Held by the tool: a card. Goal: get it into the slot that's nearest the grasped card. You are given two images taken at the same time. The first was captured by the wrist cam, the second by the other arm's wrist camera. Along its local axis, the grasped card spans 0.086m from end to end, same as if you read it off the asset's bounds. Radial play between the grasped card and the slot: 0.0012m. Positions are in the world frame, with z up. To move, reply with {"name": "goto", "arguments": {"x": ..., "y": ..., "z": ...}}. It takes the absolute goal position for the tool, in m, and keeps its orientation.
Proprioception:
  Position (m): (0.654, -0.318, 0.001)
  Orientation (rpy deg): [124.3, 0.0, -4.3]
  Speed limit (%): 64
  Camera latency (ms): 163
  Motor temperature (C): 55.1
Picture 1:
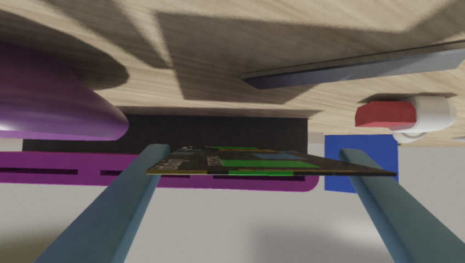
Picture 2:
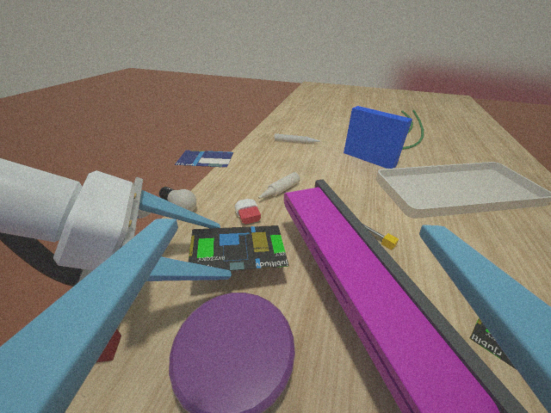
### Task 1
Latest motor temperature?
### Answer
55.1 C

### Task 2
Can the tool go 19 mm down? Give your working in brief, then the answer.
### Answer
Now at (0.654, -0.318, 0.001)
Move by (0.000, 0.000, -0.019)
x: 0.654 + 0.000 = 0.654
y: -0.318 + 0.000 = -0.318
z: 0.001 - 0.019 = -0.018
Answer: {"name": "goto", "arguments": {"x": 0.654, "y": -0.318, "z": -0.018}}
